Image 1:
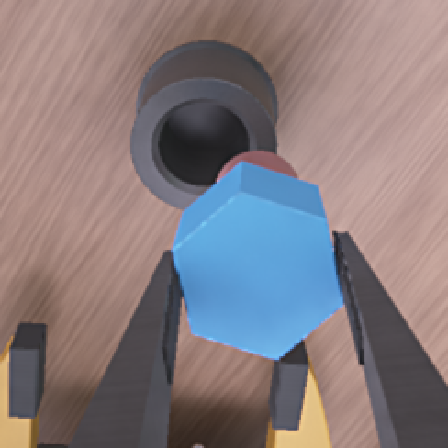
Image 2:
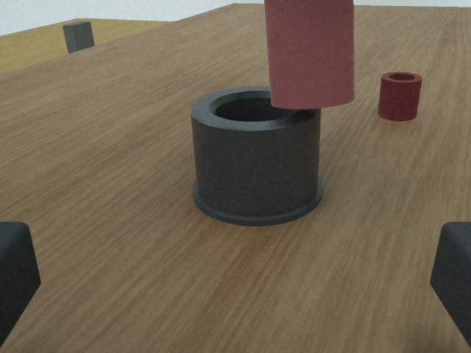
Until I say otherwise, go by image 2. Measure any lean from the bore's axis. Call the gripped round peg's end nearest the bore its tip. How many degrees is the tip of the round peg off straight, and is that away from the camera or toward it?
9°, toward the camera
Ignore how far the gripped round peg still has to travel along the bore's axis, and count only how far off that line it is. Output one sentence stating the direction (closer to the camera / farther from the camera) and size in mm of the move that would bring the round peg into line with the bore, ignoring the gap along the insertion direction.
Move it 9.1 mm farther from the camera.
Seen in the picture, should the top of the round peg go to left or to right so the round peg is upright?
right
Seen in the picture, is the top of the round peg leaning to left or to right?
left
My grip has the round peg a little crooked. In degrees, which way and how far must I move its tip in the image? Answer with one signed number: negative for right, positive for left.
4°
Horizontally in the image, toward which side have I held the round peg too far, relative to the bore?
The right.
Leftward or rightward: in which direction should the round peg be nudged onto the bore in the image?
Leftward
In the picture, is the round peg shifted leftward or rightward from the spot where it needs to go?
It's shifted rightward.
